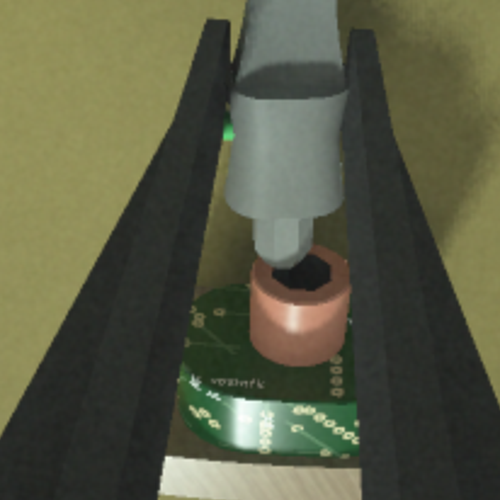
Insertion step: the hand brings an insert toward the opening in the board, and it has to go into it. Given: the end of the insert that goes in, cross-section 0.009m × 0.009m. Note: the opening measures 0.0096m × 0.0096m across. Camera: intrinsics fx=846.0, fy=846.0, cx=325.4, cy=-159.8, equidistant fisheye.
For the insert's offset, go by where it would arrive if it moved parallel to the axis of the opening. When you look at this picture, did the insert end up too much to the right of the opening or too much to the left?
left
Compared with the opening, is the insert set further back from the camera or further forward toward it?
Further back
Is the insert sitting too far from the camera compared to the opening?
Yes
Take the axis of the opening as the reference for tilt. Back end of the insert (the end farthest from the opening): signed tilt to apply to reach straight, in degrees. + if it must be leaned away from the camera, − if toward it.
2°
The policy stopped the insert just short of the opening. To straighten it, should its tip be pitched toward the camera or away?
Its tip should be pitched toward the camera.
